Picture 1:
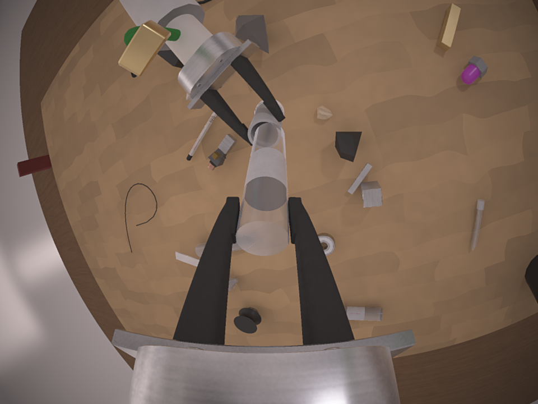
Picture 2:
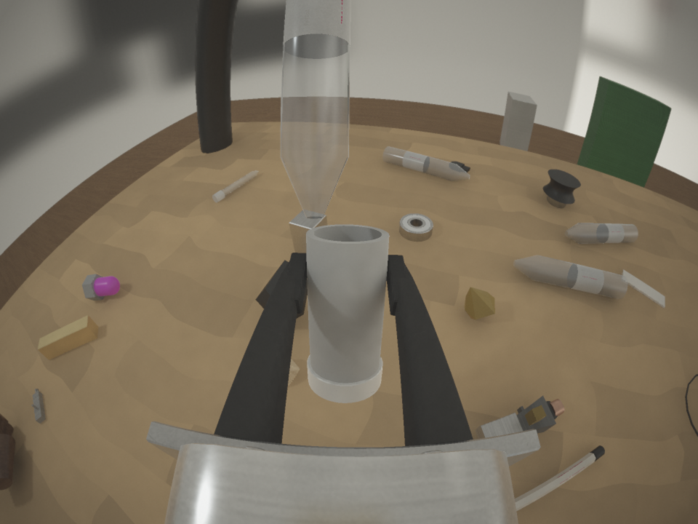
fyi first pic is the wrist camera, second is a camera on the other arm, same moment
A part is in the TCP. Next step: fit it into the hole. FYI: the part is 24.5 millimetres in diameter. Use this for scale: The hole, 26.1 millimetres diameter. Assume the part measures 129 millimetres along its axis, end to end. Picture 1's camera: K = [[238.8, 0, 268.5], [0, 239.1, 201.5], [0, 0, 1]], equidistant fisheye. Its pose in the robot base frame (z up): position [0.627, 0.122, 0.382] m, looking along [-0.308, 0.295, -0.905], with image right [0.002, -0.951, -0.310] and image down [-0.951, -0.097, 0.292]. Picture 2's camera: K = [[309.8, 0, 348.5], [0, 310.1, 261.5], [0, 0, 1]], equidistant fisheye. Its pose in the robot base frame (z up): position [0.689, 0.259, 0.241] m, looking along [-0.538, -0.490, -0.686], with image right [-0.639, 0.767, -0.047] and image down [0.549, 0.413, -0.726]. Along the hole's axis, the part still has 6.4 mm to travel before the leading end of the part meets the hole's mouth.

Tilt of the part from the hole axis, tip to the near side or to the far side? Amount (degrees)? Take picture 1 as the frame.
1 degree to the near side
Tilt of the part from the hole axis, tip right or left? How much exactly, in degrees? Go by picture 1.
3 degrees left
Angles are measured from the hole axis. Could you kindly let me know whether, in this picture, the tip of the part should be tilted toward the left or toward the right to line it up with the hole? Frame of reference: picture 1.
The tip should be tilted toward the right.
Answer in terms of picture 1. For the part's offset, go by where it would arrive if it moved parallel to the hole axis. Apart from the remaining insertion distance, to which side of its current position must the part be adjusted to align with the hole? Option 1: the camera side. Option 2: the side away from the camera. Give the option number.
2
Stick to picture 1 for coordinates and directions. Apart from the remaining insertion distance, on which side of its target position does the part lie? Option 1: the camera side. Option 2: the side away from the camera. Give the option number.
1
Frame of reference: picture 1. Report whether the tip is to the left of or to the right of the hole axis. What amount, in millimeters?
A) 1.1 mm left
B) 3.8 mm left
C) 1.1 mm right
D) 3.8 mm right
D
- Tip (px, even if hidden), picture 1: (270, 126)
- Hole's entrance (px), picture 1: (264, 134)
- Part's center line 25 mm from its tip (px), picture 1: (269, 138)
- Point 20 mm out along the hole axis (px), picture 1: (262, 143)
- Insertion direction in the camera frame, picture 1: [0.08, -0.63, 0.77]
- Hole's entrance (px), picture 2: (347, 232)
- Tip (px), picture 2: (314, 217)
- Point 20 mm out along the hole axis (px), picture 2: (348, 180)
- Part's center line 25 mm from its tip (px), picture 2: (314, 148)
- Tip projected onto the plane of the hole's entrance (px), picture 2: (314, 234)
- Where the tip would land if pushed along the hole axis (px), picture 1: (271, 123)
